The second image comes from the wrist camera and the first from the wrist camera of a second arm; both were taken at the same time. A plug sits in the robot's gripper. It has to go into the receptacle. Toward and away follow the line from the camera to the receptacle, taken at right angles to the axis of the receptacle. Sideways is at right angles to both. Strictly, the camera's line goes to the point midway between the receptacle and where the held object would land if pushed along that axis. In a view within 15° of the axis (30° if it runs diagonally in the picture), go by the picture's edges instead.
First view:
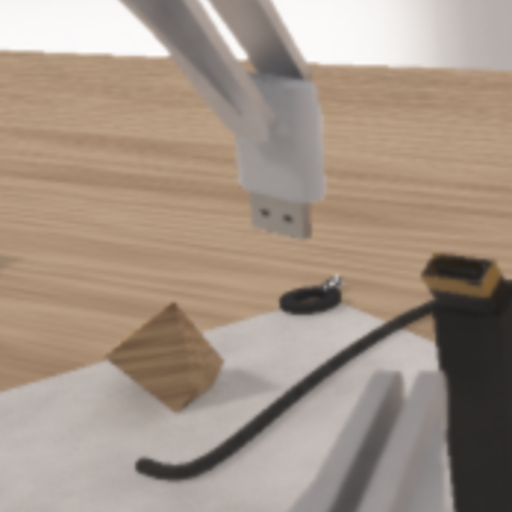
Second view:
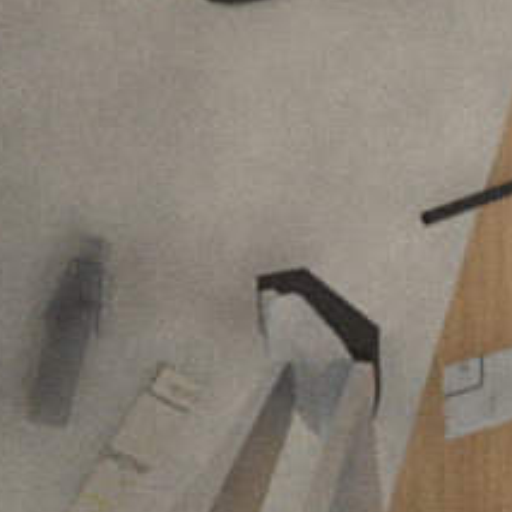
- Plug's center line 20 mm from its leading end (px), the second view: (309, 367)
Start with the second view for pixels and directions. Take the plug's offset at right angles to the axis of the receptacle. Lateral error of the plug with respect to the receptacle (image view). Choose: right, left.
Left
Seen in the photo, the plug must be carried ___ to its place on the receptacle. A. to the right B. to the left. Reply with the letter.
A
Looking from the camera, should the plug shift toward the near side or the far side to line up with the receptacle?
Far side
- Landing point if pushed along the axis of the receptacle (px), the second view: (292, 285)
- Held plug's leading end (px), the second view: (272, 319)
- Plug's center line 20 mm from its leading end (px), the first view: (278, 141)
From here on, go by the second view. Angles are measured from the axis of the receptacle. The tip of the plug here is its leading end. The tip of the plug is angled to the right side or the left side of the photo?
It is angled to the left side.
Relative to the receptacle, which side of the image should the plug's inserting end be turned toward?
Right
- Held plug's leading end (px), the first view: (284, 231)
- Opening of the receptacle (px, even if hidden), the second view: (348, 406)
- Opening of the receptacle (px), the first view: (456, 267)
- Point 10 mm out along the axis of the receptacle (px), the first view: (439, 238)
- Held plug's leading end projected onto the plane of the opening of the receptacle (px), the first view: (328, 289)
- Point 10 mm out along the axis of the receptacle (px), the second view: (341, 427)
